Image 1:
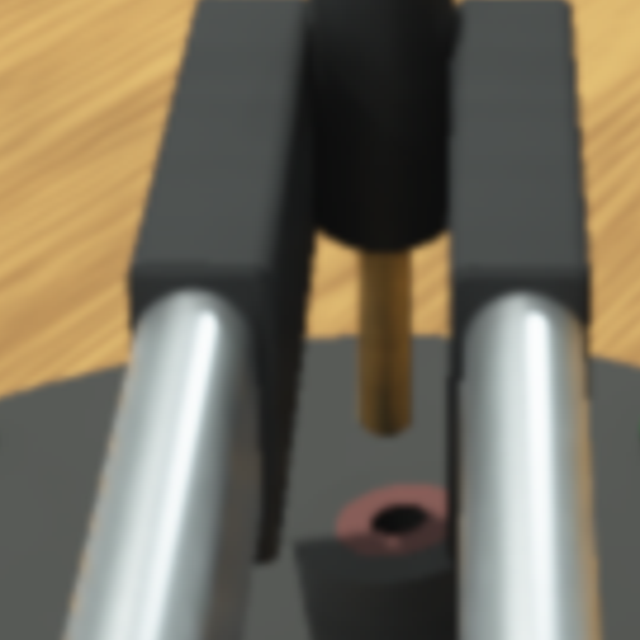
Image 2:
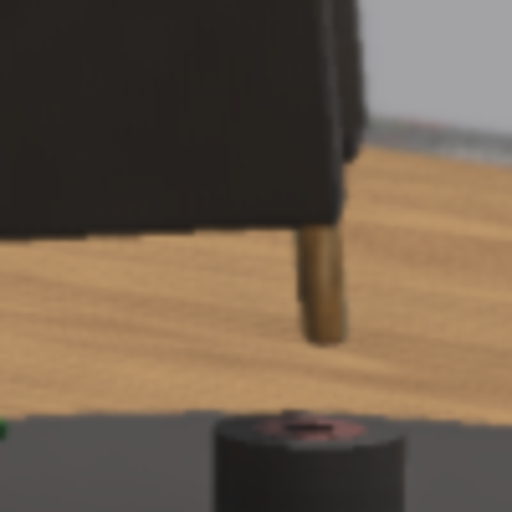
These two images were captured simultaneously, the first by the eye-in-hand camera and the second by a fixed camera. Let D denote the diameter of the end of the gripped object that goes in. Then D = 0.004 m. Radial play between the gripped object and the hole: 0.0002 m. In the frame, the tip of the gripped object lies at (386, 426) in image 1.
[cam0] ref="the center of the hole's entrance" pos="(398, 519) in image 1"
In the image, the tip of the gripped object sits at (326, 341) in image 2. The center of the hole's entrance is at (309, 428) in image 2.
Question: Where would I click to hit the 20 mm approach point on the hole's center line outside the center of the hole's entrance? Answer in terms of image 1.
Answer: (359, 281)
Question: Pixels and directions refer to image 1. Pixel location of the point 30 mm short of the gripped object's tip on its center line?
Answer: (382, 67)
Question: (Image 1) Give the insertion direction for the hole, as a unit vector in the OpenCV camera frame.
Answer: [0.13, 0.93, 0.34]
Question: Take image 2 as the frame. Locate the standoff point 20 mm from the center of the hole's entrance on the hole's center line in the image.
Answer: (313, 183)
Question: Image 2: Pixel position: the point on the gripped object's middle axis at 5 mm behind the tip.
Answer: (321, 282)
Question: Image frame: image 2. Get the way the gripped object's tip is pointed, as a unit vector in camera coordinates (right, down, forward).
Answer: [0.06, 0.87, 0.50]
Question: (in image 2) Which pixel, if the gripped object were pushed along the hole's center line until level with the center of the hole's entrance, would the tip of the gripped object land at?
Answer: (324, 429)
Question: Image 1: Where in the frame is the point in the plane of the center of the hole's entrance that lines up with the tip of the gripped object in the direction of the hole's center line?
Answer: (400, 510)
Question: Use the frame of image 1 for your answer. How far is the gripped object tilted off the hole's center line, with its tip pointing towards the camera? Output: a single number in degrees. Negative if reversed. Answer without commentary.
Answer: -6
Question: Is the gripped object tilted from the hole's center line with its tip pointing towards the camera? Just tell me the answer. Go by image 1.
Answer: No
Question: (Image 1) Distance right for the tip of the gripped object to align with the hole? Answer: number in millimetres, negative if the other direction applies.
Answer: -0.2
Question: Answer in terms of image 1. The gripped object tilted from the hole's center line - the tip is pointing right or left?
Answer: Left
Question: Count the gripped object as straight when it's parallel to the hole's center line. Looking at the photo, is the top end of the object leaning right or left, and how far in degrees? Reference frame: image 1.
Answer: Right, 7°
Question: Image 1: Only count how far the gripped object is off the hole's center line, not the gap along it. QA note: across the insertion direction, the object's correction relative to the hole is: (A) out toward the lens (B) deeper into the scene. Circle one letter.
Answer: A
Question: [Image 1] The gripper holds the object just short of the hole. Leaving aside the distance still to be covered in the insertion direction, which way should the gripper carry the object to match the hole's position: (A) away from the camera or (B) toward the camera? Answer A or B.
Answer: B
